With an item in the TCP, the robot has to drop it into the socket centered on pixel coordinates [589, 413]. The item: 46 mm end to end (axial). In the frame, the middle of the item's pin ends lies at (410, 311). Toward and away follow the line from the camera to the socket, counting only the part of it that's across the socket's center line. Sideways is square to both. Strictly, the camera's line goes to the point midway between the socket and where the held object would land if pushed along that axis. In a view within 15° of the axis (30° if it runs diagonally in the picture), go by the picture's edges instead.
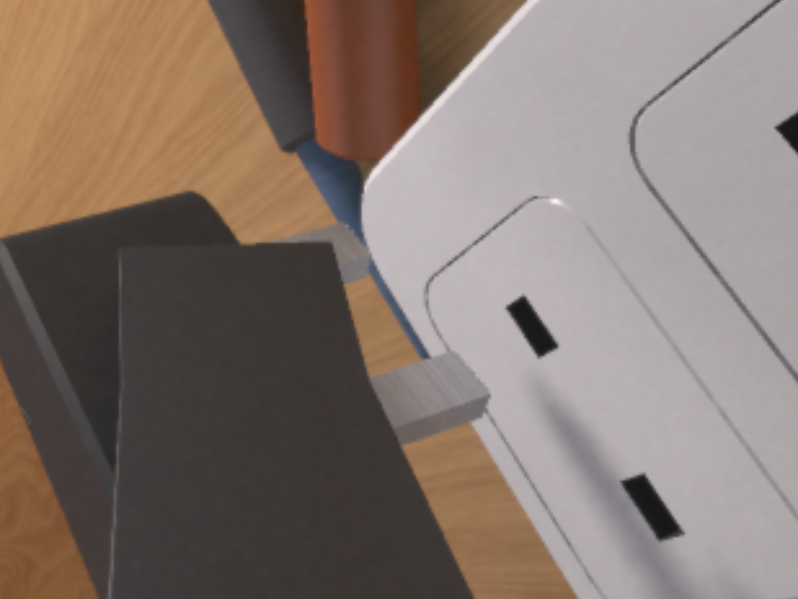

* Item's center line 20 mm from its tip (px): (263, 356)
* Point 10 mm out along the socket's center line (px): (525, 447)
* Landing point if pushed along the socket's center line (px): (495, 272)
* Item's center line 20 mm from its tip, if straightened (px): (271, 373)
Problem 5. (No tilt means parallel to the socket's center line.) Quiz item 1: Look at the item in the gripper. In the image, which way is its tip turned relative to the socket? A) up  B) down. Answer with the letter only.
B
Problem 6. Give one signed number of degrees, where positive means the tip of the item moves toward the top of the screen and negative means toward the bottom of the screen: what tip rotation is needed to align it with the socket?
6
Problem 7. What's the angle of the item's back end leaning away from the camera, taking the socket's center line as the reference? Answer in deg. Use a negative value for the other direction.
0
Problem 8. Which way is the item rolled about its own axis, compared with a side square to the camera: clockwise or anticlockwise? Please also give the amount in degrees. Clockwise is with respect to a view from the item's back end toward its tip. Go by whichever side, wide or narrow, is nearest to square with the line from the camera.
35 degrees anticlockwise
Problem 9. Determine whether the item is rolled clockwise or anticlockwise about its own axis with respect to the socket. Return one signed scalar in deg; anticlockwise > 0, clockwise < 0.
+24
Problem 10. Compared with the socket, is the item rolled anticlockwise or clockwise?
Anticlockwise
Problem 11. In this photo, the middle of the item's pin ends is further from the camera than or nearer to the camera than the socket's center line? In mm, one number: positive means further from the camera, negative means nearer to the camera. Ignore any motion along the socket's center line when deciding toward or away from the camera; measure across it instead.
+1
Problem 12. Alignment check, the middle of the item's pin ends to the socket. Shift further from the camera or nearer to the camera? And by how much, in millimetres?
1 mm nearer
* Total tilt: 6 degrees
